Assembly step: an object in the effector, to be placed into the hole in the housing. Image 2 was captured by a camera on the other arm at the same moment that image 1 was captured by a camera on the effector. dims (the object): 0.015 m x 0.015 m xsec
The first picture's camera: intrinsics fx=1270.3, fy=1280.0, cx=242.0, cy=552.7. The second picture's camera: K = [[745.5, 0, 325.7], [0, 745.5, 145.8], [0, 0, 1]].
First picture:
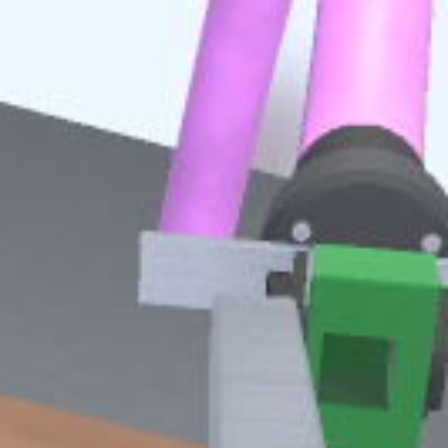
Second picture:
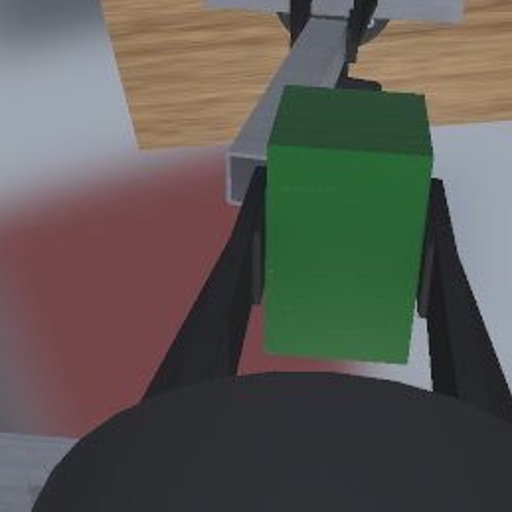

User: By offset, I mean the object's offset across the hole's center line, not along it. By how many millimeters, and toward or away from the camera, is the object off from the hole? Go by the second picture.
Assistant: 17.6 mm away from the camera.
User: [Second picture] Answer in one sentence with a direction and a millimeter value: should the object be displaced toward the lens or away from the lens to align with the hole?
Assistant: It should be displaced 17.6 mm toward the lens.
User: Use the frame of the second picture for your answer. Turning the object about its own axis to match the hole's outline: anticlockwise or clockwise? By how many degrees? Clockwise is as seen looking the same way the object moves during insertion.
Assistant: 0°
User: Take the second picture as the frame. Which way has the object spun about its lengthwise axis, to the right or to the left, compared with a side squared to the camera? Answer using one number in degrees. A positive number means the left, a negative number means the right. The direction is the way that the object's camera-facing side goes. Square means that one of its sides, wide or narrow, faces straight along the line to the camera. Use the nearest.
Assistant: 23
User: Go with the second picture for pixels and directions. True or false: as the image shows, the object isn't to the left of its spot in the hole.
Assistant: False
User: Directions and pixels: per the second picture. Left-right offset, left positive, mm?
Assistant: 18.5 mm
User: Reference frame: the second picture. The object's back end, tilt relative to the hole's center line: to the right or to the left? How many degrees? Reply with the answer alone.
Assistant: right, 6°
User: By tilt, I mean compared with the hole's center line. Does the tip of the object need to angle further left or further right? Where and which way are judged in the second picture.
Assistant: Further right
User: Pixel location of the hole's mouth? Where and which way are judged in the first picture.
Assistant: (356, 372)
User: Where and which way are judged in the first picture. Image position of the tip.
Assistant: (252, 335)
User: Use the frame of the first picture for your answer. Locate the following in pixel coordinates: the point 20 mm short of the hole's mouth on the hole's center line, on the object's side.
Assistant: (356, 405)
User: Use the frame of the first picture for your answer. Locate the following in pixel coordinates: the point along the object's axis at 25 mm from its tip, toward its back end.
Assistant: (256, 383)
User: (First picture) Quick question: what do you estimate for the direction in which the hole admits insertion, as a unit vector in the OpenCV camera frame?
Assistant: [0.08, -0.45, 0.89]
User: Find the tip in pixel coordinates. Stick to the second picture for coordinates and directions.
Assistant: (255, 181)
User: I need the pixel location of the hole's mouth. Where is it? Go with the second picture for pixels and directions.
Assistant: (338, 194)
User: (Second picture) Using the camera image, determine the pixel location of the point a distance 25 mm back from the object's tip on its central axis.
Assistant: (277, 138)
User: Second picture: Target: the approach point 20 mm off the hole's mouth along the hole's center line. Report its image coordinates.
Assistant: (342, 150)
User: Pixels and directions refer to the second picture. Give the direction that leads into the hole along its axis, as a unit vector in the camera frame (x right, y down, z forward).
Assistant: [-0.06, 0.44, -0.89]
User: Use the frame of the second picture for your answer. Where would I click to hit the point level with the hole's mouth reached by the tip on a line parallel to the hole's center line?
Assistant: (236, 247)
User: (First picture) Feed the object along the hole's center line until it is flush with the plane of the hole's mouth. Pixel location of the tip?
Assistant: (261, 293)
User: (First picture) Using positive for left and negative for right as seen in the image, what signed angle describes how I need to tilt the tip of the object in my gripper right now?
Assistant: -6°
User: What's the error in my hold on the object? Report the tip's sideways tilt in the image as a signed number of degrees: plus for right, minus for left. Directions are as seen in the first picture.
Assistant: -6°
